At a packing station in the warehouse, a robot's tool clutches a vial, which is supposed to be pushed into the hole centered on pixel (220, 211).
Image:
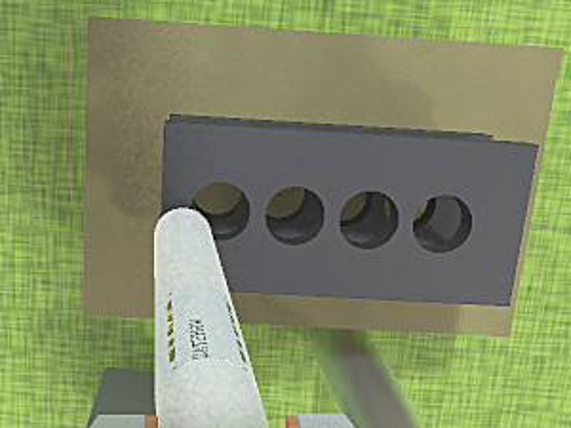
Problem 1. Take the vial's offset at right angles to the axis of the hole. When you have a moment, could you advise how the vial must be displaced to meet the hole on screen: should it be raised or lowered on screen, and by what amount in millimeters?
Raised, 5.9 mm
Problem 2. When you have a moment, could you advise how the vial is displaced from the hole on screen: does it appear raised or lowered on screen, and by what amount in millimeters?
Lowered, 5.9 mm
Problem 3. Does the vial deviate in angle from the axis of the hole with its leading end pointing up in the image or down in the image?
up
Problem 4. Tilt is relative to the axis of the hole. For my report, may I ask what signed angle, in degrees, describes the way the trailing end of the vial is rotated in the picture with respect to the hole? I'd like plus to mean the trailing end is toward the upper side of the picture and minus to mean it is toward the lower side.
-3.4°
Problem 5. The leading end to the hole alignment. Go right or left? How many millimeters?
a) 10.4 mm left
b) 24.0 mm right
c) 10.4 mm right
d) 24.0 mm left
c
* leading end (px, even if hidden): (182, 234)
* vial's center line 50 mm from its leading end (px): (193, 308)
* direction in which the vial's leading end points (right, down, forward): [-0.09, -0.29, 0.95]
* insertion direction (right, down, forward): [-0.02, -0.24, 0.97]
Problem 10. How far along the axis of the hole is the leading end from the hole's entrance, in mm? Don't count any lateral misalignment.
Can't tell exactly when looking along the axis: probably 0 to 18 mm. A side view would settle it.
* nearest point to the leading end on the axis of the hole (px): (220, 213)
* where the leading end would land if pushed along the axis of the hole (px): (182, 232)
